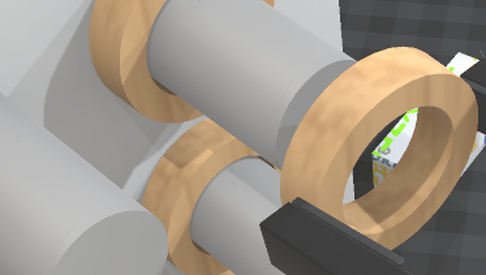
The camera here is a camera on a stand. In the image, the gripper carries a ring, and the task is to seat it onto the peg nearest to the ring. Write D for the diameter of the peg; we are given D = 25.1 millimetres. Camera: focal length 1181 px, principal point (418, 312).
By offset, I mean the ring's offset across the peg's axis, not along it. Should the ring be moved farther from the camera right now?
Yes
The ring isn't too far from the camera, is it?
No, it isn't.
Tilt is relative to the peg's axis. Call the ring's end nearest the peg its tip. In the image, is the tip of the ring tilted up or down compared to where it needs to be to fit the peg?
up
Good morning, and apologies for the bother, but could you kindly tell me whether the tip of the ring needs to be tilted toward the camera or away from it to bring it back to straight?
Toward
